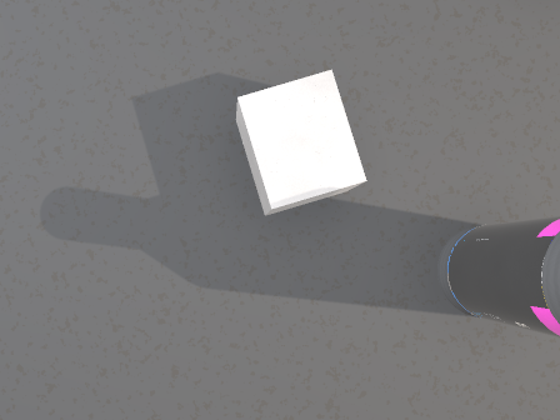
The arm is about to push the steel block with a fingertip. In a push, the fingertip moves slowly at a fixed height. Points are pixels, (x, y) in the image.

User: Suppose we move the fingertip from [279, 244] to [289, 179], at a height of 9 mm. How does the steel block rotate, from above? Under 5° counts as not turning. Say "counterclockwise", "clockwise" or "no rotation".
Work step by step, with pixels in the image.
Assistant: In the image, it goes mostly up.
The center of mass is at [296, 147]. Projected to the push's height, it's at [292, 152].
The push's line passes through the center of mass.
Pushing up, through the center of mass, slides it with almost no turn.
Answer: no rotation
